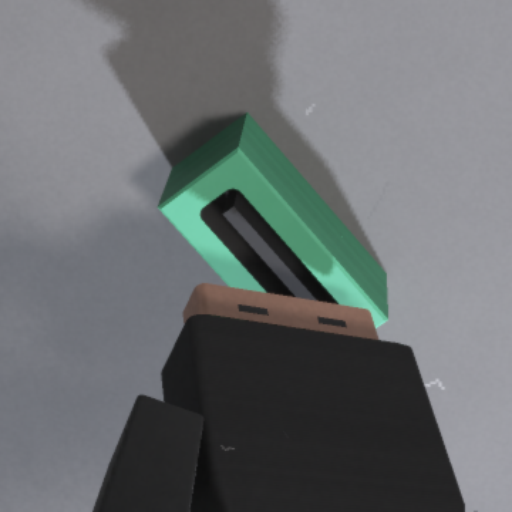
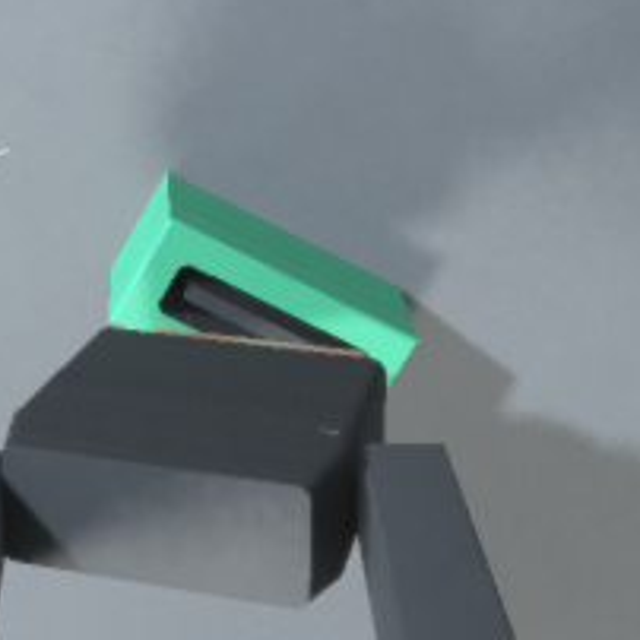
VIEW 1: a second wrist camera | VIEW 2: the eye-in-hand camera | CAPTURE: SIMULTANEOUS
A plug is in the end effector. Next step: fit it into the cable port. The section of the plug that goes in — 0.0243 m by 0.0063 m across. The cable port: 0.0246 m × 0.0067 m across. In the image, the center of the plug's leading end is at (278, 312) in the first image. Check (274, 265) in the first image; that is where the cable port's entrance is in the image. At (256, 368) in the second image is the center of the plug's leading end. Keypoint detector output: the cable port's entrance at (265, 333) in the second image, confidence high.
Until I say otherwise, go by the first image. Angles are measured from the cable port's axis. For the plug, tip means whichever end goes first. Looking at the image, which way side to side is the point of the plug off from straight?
Left
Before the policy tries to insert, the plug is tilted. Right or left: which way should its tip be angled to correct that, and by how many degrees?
Right, 15 degrees
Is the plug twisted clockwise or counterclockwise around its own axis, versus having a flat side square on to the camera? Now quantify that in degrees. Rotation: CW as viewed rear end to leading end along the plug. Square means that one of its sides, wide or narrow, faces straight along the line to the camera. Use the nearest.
Clockwise, 31°
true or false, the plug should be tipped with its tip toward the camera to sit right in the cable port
false
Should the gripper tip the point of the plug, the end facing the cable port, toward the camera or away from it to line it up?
Away from it
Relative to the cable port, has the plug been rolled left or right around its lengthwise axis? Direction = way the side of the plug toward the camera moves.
Left
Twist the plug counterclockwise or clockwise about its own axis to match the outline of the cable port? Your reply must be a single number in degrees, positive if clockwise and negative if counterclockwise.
29
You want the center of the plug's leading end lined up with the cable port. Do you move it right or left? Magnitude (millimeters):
Left, 1.4 mm
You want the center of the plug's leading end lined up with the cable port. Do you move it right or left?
Left
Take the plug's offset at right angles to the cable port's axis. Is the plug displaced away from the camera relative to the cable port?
Yes
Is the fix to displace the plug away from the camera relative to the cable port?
No
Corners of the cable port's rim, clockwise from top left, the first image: (195, 213), (234, 184), (350, 316), (312, 343)
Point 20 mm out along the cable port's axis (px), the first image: (261, 349)
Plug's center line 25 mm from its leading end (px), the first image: (317, 483)
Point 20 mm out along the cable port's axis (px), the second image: (283, 437)
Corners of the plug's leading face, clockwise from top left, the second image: (146, 325), (371, 351), (370, 412), (146, 383)
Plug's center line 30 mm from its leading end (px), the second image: (171, 493)
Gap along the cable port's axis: 9.0 mm
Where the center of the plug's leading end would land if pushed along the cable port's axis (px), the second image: (249, 324)
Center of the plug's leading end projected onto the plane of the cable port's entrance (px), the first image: (283, 276)
